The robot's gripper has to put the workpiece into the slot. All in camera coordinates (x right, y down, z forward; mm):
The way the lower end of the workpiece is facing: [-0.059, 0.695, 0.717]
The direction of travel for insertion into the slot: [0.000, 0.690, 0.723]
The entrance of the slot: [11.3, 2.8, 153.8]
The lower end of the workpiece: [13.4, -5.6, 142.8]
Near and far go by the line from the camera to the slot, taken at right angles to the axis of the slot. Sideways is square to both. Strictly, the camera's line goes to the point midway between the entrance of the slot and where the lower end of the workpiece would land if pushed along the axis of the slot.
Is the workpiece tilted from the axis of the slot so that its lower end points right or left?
Left
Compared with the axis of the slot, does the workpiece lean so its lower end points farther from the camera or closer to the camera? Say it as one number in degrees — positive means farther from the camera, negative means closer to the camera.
-1
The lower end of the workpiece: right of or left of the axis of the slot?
Right
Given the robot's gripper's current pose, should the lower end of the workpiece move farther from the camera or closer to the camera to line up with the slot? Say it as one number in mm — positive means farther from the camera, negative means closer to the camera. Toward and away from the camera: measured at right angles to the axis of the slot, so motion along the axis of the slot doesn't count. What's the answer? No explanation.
1.2
